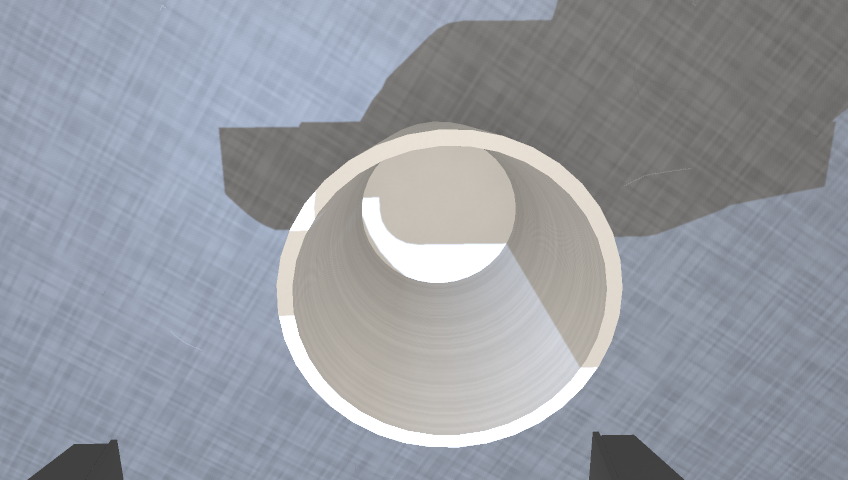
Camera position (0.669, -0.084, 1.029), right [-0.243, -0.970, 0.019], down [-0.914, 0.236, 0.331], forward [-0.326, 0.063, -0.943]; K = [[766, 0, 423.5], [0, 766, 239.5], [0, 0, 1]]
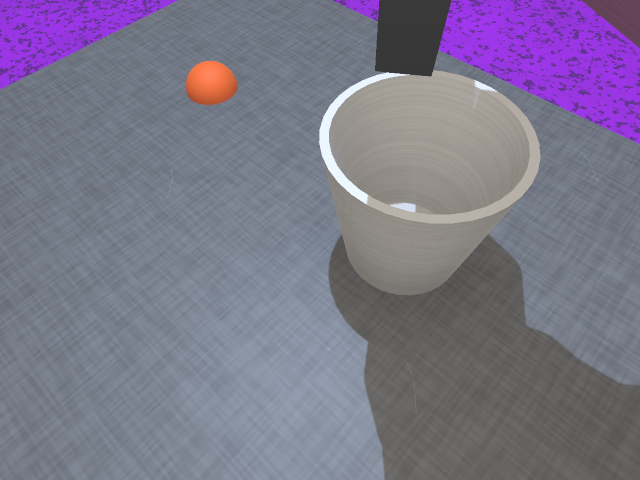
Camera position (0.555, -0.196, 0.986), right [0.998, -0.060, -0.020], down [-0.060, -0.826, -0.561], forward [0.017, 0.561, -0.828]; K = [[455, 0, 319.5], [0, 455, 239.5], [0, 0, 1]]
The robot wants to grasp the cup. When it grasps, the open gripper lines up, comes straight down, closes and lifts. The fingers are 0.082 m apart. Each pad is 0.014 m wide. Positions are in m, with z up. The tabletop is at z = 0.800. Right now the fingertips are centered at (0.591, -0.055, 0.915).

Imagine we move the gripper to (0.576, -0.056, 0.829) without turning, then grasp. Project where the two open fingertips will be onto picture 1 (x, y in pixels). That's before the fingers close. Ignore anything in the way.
(252, 329) and (536, 324)

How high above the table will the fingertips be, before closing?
0.029 m

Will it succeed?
No.

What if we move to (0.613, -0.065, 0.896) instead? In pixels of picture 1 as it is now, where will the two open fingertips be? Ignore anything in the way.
(166, 303) and (600, 297)

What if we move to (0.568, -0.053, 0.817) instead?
(257, 337) and (525, 333)

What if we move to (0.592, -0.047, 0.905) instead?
(100, 442) and (536, 435)

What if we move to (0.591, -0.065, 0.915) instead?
(178, 459) and (647, 451)

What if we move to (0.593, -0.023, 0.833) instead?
(116, 307) and (411, 303)

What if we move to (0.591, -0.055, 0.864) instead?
(198, 339) and (542, 334)

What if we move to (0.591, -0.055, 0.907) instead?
(138, 446) and (580, 439)
